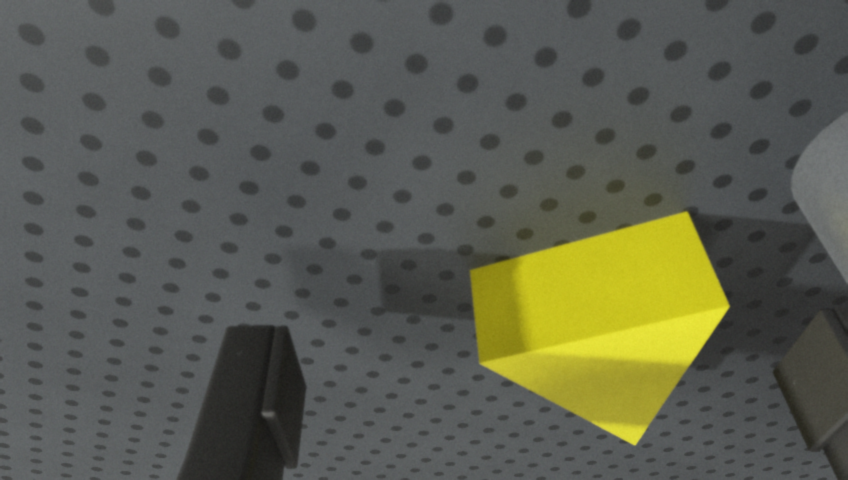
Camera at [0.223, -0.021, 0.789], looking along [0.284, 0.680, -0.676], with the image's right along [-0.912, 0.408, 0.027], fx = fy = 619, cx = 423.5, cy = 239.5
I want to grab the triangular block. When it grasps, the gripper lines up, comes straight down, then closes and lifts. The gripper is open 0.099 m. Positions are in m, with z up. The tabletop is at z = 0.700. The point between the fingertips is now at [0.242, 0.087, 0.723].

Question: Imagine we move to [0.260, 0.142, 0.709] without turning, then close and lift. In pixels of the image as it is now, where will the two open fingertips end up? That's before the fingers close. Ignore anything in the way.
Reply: [358, 426] and [707, 415]

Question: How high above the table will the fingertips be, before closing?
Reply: 0.009 m

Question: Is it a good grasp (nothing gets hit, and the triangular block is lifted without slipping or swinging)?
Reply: No
